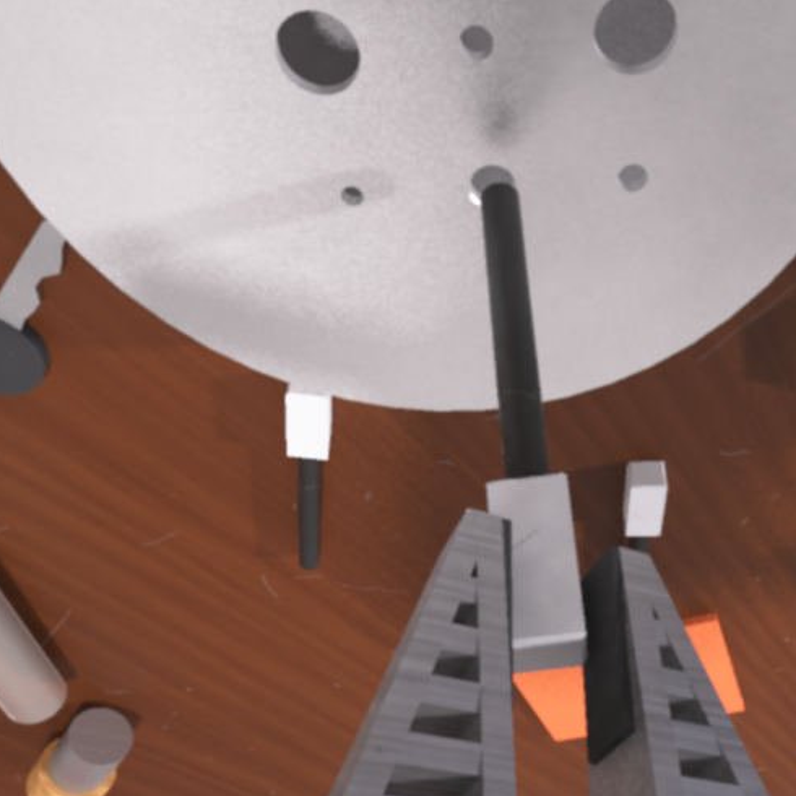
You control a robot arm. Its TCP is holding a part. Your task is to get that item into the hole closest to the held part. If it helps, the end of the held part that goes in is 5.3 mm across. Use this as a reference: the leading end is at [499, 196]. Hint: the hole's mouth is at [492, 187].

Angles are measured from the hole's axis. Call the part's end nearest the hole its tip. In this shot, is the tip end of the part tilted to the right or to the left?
It's tilted to the left.

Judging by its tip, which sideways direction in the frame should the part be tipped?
Right

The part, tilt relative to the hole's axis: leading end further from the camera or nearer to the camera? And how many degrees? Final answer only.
8° nearer

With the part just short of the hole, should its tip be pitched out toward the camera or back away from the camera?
Back away from the camera

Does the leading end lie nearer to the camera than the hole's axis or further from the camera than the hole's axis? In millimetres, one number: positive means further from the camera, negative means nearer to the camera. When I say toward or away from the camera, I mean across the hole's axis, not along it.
-4.0

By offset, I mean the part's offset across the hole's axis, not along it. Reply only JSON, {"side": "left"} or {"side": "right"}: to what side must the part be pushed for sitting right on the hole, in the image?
{"side": "left"}

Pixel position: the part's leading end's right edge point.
[519, 196]

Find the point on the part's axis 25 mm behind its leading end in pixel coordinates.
[513, 340]

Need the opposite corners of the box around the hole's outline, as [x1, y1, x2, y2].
[470, 167, 513, 206]

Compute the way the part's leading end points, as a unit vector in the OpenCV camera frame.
[-0.09, -0.89, 0.44]

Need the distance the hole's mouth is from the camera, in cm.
15.1 cm

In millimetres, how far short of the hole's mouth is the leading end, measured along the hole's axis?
8.3 mm

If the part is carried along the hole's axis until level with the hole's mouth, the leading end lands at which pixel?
[499, 161]
